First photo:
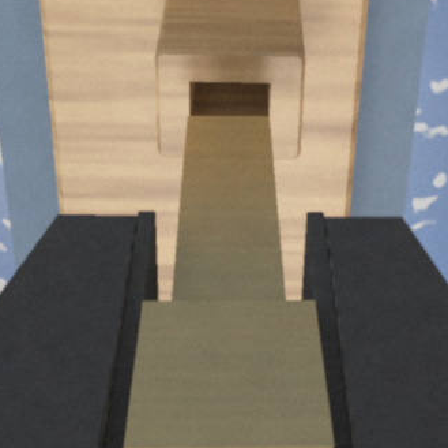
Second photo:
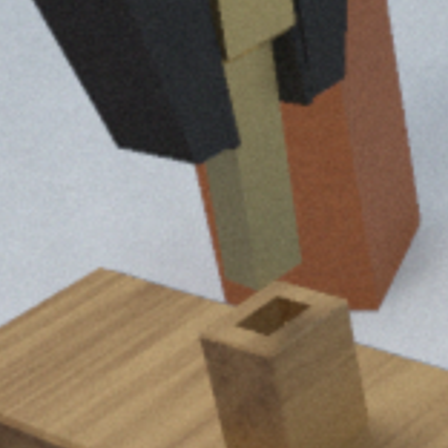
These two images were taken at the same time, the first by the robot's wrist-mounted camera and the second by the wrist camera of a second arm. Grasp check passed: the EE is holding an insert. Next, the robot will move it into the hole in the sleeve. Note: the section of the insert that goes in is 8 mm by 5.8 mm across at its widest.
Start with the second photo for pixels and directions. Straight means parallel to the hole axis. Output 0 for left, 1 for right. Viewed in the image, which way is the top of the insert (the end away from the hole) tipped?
1
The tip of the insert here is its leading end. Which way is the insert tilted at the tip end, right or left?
Left
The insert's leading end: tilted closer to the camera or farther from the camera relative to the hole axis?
Farther
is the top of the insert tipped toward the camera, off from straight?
yes
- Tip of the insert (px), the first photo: [228, 142]
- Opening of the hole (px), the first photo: [229, 107]
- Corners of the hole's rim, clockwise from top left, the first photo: [189, 81], [270, 82], [269, 133], [189, 132]
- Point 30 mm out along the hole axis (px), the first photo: [222, 307]
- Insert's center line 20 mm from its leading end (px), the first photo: [228, 260]
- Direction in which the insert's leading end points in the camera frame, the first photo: [-0.05, -0.40, 0.91]
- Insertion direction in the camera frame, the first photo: [-0.02, -0.48, 0.87]
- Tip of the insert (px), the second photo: [263, 270]
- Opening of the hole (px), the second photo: [272, 315]
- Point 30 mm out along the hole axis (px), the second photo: [227, 99]
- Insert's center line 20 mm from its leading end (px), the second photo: [241, 129]
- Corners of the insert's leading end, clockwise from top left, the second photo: [225, 278], [268, 249], [301, 261], [259, 291]
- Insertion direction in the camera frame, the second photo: [0.13, 0.85, 0.51]
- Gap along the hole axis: 7 mm
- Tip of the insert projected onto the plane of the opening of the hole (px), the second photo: [273, 315]
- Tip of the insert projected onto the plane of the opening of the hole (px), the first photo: [229, 107]
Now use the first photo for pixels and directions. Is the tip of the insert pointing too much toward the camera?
No
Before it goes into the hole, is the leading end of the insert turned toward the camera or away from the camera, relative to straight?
away
